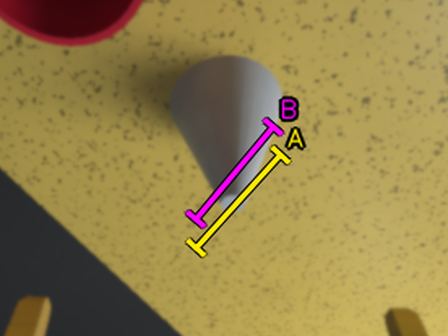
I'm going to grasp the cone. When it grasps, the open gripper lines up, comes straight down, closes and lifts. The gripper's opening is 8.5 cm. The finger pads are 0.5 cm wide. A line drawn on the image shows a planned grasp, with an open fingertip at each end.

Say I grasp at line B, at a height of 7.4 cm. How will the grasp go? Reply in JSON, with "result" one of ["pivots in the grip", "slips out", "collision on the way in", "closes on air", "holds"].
{"result": "holds"}
